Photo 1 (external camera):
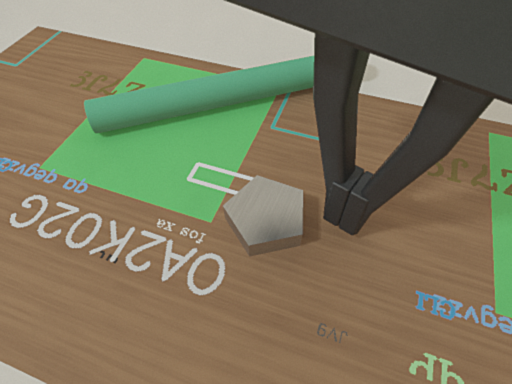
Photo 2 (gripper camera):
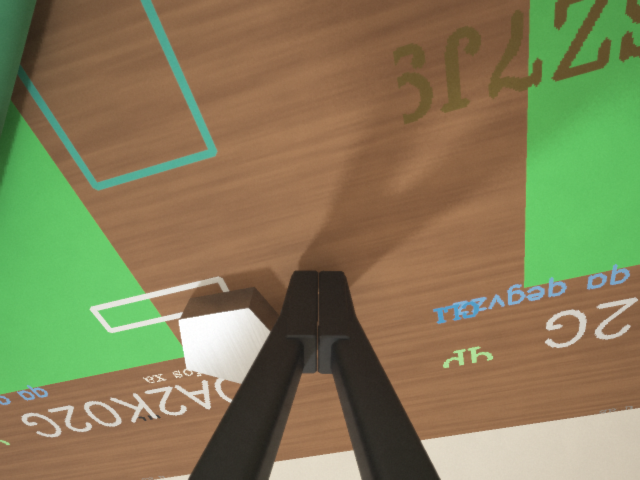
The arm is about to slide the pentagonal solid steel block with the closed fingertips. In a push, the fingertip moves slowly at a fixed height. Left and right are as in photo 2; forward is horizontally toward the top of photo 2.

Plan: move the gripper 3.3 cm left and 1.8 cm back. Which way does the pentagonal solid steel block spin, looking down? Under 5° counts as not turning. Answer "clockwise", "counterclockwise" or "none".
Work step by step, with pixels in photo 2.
The push goes from [318, 287] to [236, 322].
In photo 2, it goes mostly left.
The center of mass is at [234, 337].
The push's line passes above the center of mass.
Pushing left, above the center of mass, turns it counterclockwise.
Answer: counterclockwise
